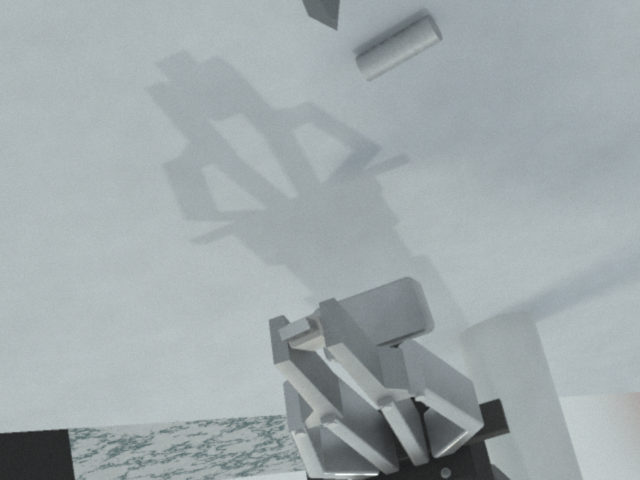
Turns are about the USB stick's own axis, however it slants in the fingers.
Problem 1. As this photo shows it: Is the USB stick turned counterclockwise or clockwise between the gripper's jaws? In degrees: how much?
5.7° counterclockwise
